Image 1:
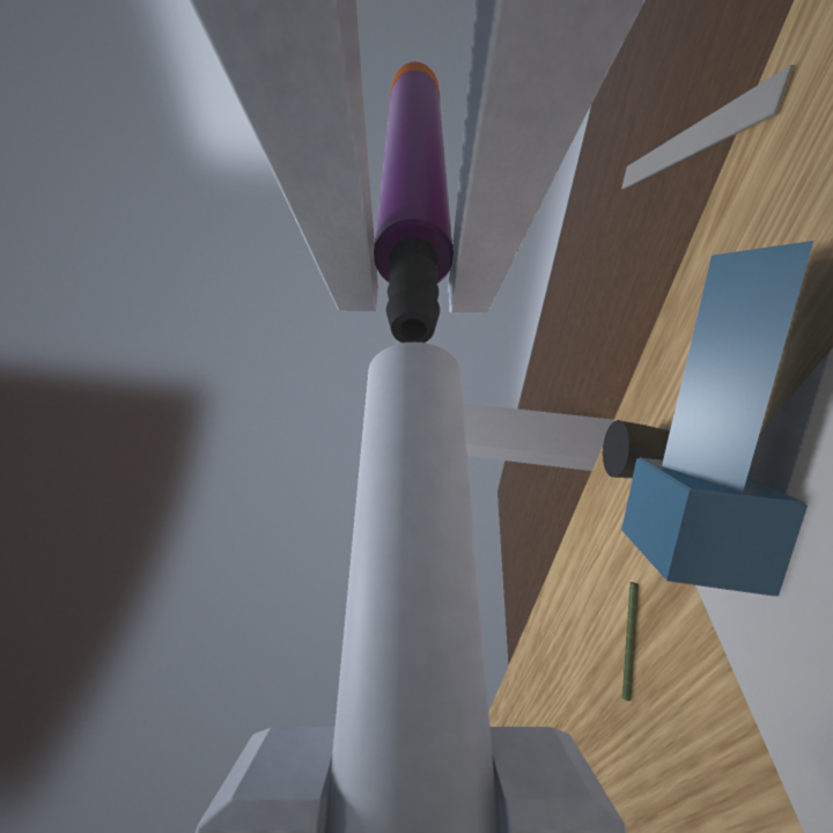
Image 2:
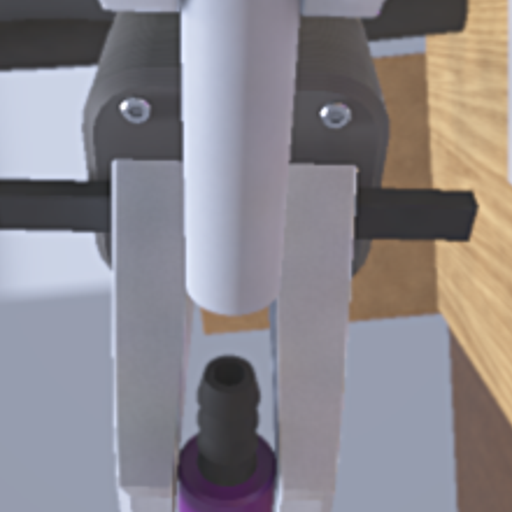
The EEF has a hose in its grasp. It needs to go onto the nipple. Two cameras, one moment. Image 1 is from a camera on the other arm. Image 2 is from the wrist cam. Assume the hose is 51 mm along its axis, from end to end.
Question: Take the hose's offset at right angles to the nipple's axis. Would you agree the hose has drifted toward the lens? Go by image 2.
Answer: No
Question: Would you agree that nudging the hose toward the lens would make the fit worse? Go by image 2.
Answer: No
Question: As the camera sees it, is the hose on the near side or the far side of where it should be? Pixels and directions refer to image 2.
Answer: the far side
